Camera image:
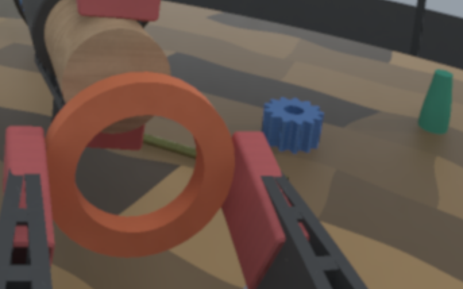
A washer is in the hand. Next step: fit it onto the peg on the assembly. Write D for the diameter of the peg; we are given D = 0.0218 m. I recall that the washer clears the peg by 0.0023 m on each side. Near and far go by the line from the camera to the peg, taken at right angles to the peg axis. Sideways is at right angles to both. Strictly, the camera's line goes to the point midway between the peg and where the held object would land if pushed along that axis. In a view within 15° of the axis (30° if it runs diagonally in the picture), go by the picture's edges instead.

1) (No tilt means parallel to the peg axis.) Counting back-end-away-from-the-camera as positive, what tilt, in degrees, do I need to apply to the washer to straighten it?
1.7 degrees

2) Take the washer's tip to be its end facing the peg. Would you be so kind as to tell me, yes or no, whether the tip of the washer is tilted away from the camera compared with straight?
Yes

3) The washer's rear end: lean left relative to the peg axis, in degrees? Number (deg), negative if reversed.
1.9

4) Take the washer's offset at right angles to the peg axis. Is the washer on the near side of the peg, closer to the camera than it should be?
No

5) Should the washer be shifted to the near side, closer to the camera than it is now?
Yes

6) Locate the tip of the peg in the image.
[117, 82]

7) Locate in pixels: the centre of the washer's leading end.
[135, 162]

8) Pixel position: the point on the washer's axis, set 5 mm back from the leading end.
[139, 173]

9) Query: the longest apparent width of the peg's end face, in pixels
111 px

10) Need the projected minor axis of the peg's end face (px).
102 px

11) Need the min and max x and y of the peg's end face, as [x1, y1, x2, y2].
[62, 28, 170, 133]

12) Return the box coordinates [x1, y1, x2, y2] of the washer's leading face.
[40, 71, 225, 240]

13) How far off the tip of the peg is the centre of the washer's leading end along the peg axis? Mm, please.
1.0 mm

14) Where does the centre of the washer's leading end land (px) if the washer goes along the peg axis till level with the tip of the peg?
[134, 160]

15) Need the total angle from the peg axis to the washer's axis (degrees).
2.6 deg
